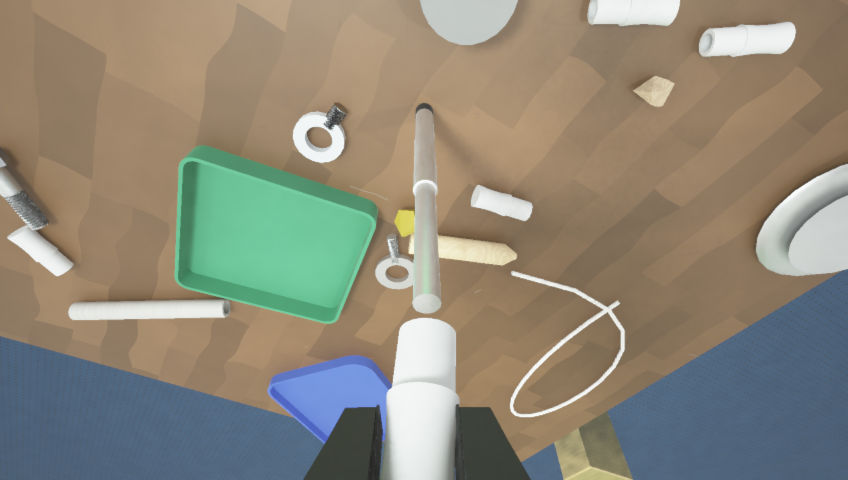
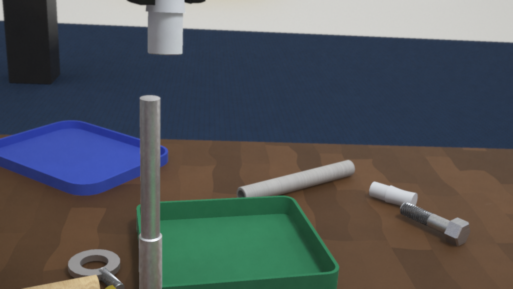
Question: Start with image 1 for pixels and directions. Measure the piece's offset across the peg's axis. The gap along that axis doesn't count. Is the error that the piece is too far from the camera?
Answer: No
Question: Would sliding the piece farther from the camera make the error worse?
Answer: No
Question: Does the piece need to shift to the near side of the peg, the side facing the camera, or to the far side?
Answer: far
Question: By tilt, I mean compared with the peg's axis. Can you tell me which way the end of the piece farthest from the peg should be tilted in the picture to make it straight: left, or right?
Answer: Right
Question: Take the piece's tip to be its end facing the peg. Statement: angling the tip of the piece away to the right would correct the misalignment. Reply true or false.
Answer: false
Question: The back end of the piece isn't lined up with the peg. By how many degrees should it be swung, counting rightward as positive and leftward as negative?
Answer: +4.2°
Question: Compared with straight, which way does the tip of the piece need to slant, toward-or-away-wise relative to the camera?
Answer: Away from the camera
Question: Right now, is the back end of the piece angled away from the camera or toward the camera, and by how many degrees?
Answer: Away from the camera, 6.9 degrees
